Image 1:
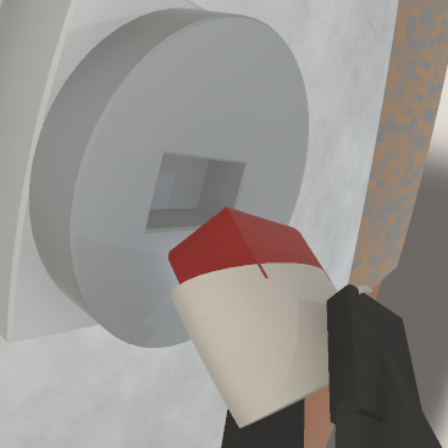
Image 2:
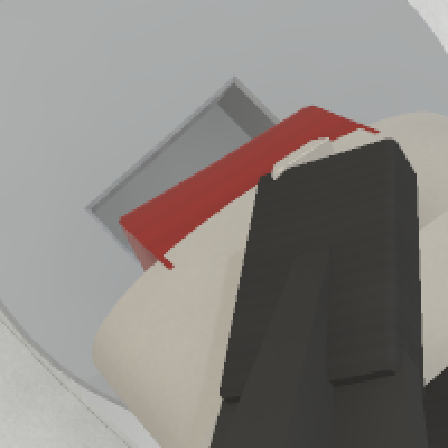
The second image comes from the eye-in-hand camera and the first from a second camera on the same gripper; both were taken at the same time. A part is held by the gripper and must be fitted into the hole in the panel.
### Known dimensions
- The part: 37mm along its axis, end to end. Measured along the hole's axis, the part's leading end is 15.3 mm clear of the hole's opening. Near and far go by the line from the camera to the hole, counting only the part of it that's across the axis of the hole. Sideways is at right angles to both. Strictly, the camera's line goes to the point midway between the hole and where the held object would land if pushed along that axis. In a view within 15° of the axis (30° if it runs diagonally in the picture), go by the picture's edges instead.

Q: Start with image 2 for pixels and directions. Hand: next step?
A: Tilt the part's back end 20° left and 27° up in the image, pivoting on its leading end. Turn it 11° counterclockwise, as seen from its back end. Shift the part 1.8 mm left and 6.5 mm up in the image. Then push it straight in.
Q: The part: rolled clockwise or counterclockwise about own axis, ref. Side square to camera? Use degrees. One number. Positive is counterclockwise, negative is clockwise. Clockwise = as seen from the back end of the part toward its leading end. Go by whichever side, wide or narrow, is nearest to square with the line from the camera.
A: -27
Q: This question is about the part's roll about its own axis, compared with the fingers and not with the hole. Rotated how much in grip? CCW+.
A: -11°
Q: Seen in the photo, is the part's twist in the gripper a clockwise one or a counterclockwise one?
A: It's a clockwise twist.
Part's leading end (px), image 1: [237, 239]
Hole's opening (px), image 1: [202, 194]
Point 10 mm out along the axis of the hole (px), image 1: [234, 207]
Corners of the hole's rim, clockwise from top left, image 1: [165, 154], [247, 164], [231, 224], [147, 230]
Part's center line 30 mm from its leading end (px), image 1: [307, 357]
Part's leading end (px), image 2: [236, 207]
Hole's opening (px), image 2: [204, 182]
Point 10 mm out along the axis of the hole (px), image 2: [218, 169]
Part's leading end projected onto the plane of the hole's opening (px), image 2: [212, 224]
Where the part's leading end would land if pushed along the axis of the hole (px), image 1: [186, 215]
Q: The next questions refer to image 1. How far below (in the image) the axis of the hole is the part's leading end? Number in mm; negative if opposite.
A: 6.3
